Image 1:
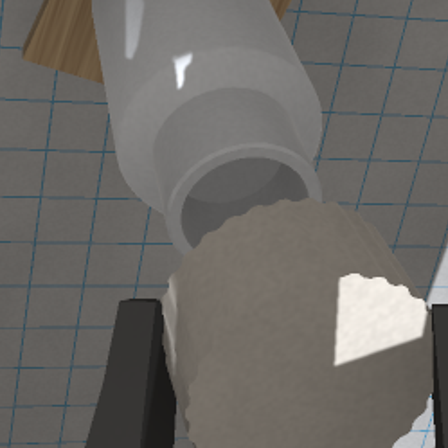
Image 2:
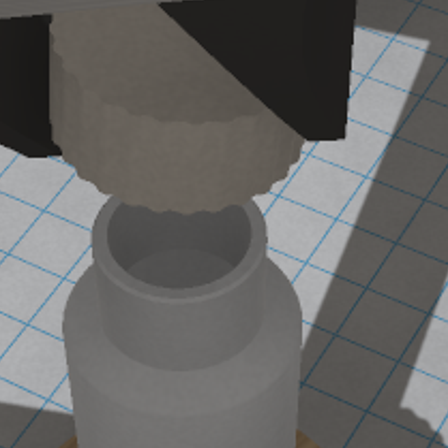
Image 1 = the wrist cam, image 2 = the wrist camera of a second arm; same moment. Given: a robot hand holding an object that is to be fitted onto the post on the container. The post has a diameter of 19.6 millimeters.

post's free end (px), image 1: [245, 211]
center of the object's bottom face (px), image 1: [278, 303]
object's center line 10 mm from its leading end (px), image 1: [310, 372]
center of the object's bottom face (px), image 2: [178, 119]
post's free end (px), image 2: [179, 232]
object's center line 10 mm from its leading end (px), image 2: [184, 44]
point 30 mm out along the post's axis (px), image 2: [171, 23]
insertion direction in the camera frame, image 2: [0.03, 0.56, 0.83]
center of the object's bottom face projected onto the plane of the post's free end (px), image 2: [181, 226]
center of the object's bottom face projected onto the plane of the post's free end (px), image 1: [245, 205]

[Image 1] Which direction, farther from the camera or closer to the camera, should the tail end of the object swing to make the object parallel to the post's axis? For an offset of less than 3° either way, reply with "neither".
neither

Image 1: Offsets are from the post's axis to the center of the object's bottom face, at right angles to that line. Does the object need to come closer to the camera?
No.

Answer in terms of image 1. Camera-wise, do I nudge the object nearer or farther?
farther

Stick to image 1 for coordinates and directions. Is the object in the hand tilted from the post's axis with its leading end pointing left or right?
left

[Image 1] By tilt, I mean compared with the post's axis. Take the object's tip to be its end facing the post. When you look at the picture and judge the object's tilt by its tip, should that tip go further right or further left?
The tip should go further right.

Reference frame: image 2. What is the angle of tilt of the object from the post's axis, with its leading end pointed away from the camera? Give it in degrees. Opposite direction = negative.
-0.9

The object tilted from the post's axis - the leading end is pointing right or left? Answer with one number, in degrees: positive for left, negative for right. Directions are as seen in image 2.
5.2
